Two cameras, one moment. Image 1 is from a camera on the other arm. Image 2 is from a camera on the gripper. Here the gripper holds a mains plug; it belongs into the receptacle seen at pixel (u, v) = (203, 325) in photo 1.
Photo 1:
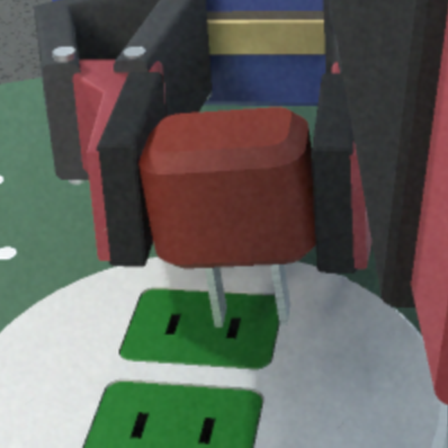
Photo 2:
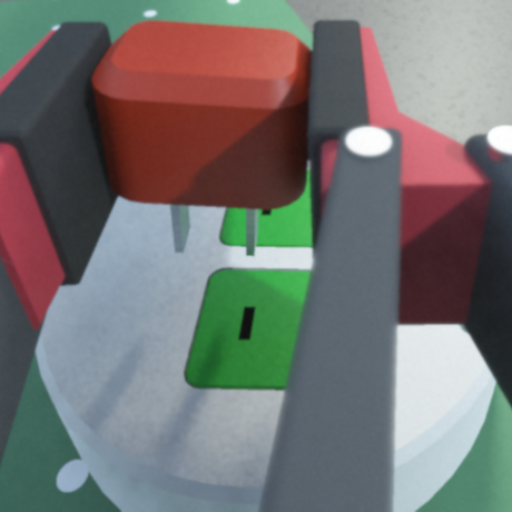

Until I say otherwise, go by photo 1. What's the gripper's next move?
Swing the mains plug's tail end 5° right, pivoting on its lower end. Turn it 2° clockwise, as seen from its tail end. Move the mains plug 10.1 mm left and 12.1 mm away from the camera. Then guide it straight in.

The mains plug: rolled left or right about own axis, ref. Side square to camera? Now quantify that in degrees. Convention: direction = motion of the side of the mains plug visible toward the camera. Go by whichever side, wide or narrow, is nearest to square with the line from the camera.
Left, 12°
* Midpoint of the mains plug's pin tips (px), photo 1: (253, 317)
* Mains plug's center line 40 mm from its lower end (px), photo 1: (222, 134)
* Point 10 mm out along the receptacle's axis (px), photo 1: (199, 284)
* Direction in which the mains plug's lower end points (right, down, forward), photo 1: [0.16, 0.94, 0.30]
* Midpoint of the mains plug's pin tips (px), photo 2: (217, 242)
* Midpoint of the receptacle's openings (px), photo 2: (282, 323)
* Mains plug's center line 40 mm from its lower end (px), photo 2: (209, 53)
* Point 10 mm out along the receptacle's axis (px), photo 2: (278, 287)
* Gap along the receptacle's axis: 10.1 mm
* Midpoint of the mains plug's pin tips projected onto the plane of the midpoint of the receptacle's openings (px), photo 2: (223, 278)
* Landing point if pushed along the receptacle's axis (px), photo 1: (256, 360)

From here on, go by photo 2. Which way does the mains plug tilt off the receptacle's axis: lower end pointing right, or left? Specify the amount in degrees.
Left, 5°

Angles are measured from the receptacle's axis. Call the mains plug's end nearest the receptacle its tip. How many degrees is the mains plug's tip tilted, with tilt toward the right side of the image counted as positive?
-5°

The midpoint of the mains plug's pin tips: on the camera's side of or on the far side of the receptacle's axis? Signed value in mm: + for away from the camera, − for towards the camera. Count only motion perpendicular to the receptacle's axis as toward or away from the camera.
12.5
